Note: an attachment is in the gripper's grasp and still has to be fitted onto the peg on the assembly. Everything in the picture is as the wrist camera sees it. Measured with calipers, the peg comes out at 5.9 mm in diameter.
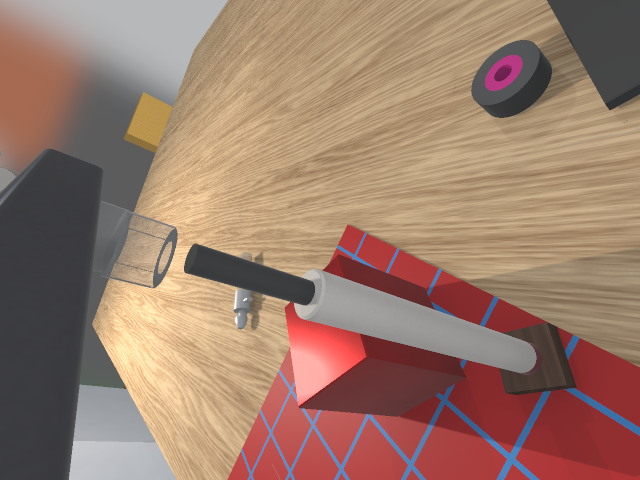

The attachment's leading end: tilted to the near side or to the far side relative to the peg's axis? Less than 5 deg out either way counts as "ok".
ok
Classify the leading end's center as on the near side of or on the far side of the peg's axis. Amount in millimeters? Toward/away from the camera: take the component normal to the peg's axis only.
0 mm
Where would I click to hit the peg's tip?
[190, 258]
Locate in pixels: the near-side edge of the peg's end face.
[194, 259]
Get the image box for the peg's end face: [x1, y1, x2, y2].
[183, 243, 197, 273]
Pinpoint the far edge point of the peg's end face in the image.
[186, 257]
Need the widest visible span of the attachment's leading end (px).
65
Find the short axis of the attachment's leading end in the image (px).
15
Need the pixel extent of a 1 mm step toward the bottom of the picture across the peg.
5.3
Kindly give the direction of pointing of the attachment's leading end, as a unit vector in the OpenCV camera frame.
[0.78, 0.32, 0.55]
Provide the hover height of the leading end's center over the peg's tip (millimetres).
4
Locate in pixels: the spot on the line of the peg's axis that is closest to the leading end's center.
[167, 251]
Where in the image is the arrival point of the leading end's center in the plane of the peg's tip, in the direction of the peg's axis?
[188, 264]
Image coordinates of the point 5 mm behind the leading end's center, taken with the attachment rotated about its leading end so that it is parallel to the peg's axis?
[136, 249]
